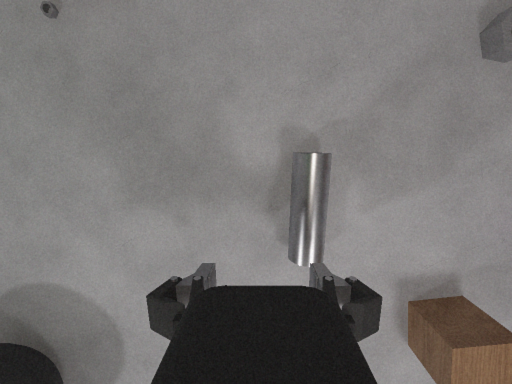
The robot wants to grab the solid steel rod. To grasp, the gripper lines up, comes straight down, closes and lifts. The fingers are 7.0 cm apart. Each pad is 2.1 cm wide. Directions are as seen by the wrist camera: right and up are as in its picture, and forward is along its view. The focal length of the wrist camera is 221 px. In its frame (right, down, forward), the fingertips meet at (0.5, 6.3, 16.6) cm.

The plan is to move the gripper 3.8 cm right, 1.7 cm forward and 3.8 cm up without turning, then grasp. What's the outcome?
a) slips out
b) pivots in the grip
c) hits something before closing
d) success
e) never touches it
a

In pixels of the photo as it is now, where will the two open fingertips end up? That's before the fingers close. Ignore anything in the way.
(265, 222) and (351, 221)

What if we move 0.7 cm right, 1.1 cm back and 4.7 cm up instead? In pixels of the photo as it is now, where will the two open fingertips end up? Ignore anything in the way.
(223, 214) and (322, 213)

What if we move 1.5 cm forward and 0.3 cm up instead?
(219, 265) and (304, 265)
